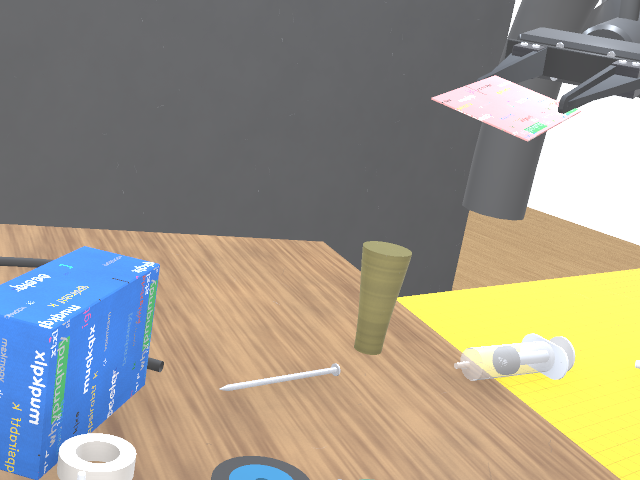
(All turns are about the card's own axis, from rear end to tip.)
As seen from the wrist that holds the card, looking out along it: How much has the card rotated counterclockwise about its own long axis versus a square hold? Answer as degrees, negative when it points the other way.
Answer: +10.7
